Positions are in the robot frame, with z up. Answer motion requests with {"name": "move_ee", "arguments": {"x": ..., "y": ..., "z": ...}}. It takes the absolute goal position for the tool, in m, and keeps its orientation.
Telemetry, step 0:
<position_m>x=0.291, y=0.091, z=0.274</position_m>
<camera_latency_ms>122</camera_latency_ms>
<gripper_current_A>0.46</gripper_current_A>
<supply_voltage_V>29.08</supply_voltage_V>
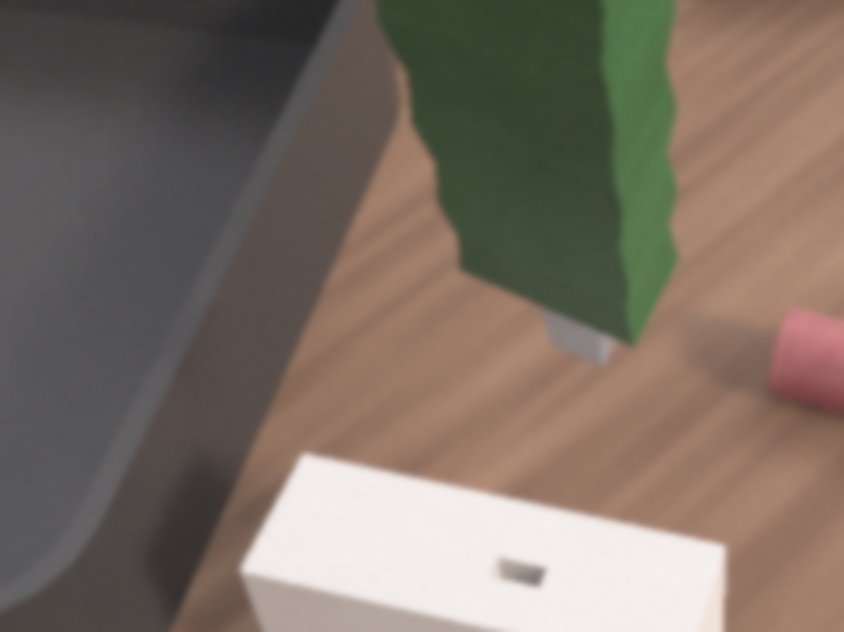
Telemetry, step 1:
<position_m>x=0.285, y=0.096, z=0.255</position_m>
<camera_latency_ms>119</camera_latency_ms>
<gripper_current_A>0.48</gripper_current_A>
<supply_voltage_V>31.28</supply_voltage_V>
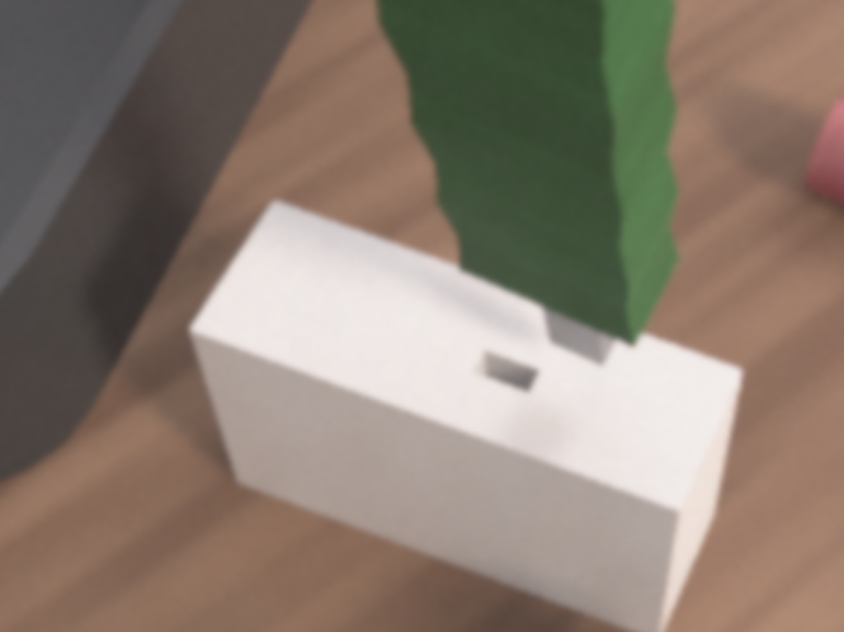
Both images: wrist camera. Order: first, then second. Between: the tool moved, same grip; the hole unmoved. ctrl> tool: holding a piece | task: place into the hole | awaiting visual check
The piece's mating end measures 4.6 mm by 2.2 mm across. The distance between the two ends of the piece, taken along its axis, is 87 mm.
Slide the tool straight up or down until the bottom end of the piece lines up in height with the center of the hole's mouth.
{"name": "move_ee", "arguments": {"x": 0.285, "y": 0.096, "z": 0.250}}
